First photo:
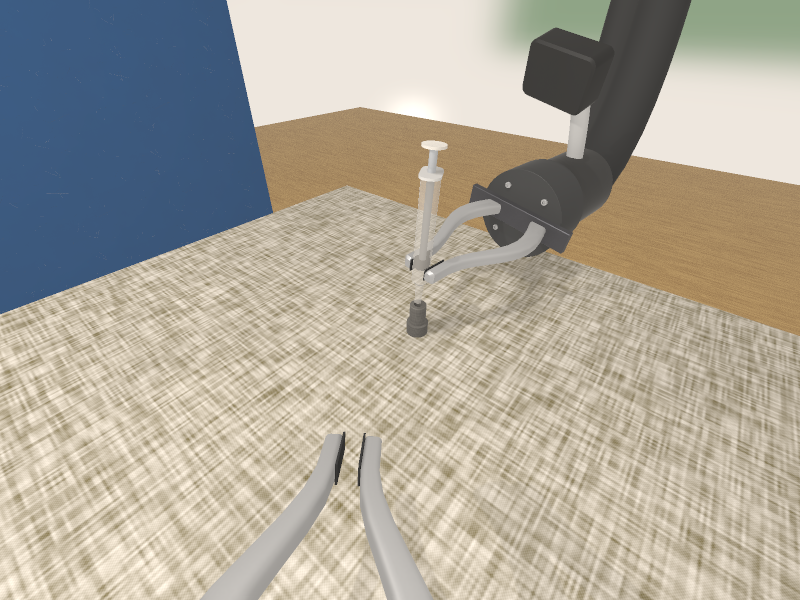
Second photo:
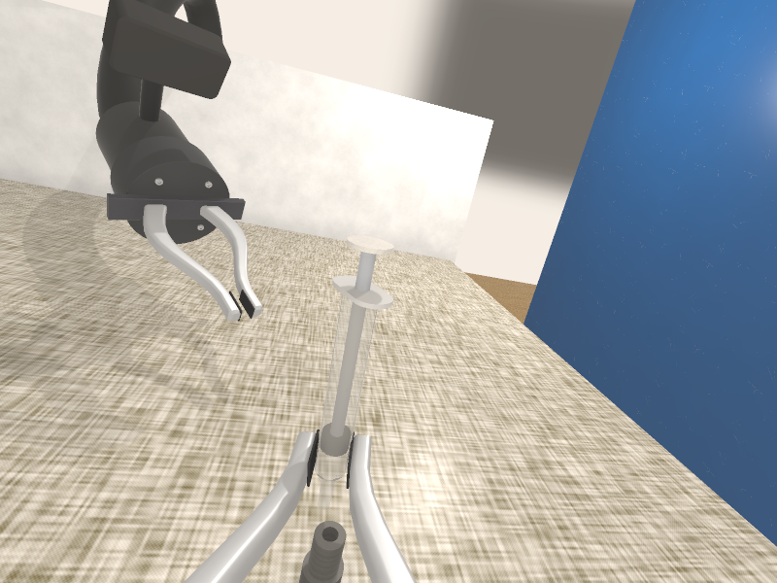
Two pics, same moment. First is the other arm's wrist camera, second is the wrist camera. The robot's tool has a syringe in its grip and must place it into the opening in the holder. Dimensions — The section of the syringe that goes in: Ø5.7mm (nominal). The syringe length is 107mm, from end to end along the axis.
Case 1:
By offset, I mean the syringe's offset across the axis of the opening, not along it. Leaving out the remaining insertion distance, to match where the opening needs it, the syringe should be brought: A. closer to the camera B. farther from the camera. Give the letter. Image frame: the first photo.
B

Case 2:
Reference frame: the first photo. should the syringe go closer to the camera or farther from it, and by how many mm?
farther from the camera, 7.3 mm

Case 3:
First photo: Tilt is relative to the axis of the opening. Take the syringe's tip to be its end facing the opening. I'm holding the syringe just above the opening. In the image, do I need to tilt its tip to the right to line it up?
Yes

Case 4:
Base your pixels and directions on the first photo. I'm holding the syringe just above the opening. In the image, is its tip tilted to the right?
No

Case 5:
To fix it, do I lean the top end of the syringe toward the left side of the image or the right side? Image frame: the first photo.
Left side
